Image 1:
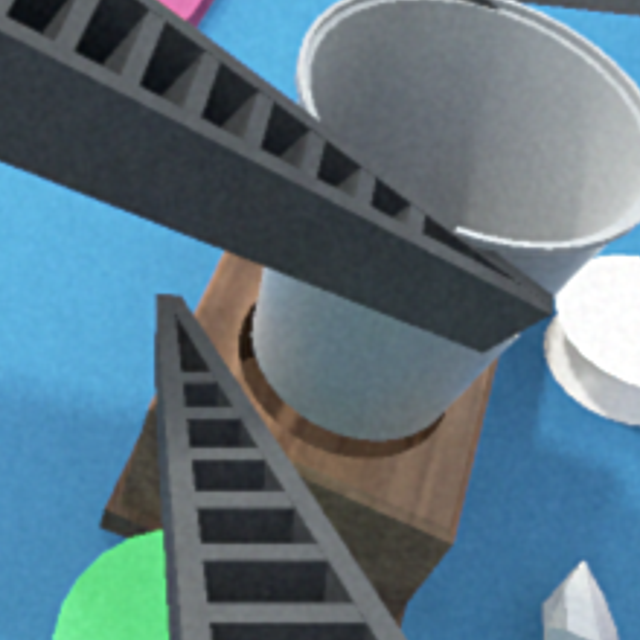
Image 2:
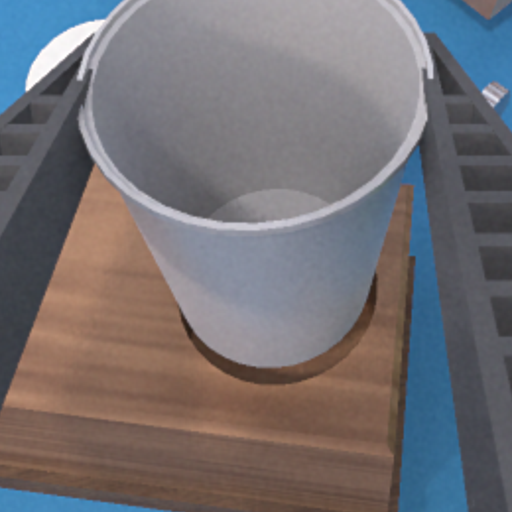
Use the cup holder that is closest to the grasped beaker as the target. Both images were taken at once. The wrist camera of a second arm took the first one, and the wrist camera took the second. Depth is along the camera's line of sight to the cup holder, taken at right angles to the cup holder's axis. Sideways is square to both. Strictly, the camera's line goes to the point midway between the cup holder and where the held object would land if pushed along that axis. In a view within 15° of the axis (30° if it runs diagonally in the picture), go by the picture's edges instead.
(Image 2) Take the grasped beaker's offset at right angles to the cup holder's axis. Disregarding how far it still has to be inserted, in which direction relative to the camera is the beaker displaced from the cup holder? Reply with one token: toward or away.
away
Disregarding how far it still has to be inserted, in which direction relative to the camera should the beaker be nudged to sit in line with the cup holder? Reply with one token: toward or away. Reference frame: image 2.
toward
